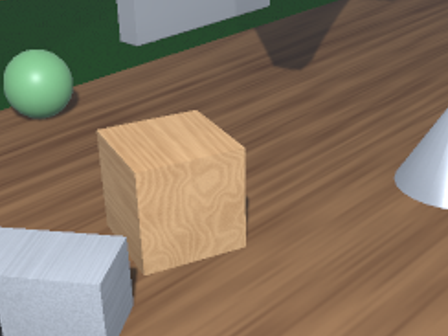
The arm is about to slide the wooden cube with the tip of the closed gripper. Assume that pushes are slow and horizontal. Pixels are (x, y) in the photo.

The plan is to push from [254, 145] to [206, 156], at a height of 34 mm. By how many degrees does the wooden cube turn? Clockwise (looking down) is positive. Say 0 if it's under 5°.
0
